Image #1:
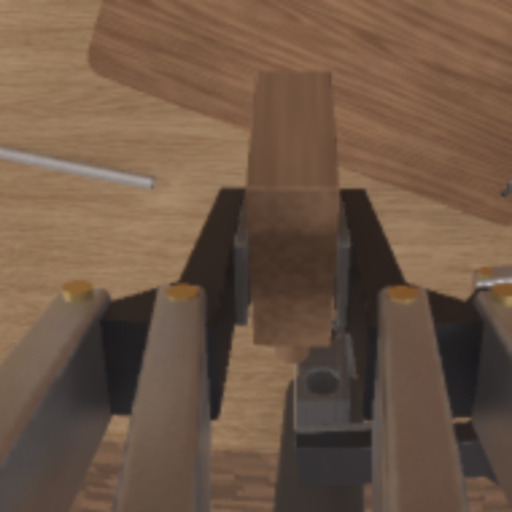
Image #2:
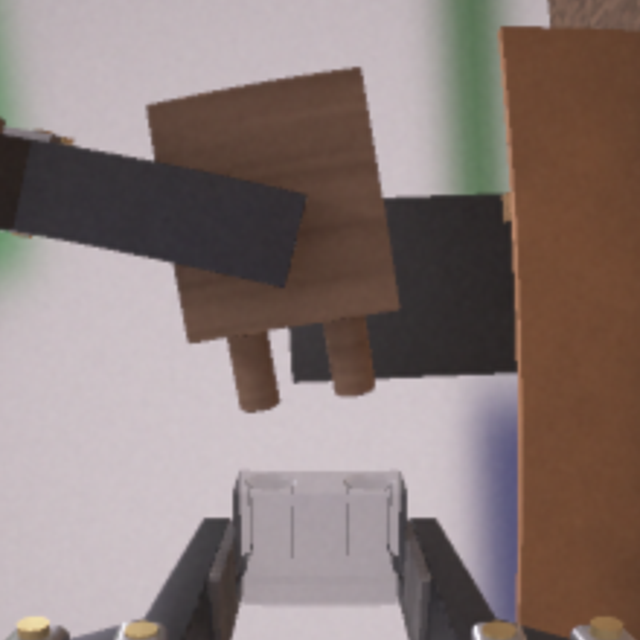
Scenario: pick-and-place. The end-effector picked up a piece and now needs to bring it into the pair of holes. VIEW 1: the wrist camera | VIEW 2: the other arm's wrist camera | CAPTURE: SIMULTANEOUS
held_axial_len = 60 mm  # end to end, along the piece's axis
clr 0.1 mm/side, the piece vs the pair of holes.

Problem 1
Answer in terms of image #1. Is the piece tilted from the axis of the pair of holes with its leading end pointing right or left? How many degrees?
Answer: 0 degrees
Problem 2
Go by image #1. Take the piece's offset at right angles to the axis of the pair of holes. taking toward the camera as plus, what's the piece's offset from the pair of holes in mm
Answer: +2.5 mm
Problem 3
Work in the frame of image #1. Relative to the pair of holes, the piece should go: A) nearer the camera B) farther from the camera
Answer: B
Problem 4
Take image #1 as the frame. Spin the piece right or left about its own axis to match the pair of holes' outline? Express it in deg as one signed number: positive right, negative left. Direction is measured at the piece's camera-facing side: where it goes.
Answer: 0
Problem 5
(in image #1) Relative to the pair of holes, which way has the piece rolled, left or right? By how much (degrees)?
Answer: 0 degrees
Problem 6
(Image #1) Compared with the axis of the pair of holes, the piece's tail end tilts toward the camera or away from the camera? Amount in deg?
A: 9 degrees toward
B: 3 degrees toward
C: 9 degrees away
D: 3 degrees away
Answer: A
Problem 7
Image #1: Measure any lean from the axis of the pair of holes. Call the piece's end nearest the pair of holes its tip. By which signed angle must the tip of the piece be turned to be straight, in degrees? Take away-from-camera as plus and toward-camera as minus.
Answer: -9°
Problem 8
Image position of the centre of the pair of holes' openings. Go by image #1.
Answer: (321, 355)
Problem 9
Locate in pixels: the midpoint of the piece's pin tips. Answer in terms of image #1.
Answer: (292, 321)
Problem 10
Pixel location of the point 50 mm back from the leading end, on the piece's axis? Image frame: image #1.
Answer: (292, 163)
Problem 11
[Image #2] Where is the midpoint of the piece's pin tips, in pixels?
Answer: (307, 400)
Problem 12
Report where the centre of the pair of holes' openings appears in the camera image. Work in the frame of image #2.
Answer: (320, 481)
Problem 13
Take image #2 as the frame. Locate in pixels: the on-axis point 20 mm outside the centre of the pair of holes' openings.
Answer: (320, 376)
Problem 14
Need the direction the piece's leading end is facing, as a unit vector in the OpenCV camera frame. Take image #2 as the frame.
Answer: [0.16, 0.95, 0.26]
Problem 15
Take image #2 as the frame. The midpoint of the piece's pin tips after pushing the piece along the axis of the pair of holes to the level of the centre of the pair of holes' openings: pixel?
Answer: (308, 469)
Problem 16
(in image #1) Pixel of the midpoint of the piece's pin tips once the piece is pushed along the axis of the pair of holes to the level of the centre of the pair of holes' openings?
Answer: (291, 361)
